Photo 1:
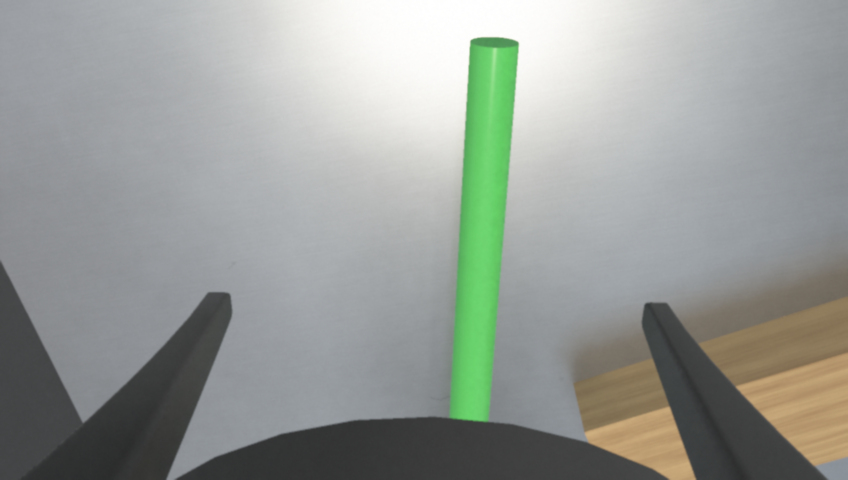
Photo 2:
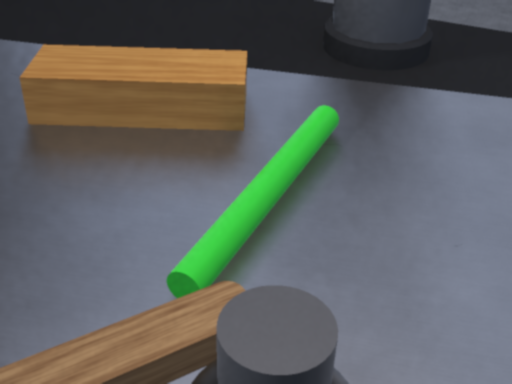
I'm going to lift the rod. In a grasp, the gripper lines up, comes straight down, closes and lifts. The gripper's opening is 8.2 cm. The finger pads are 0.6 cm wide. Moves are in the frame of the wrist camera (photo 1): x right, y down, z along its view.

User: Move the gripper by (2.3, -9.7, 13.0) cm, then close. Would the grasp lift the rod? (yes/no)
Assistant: no

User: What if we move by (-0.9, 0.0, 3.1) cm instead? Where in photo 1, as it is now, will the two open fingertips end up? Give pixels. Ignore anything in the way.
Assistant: (226, 293) and (568, 301)

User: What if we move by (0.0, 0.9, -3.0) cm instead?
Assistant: (186, 377) and (694, 390)
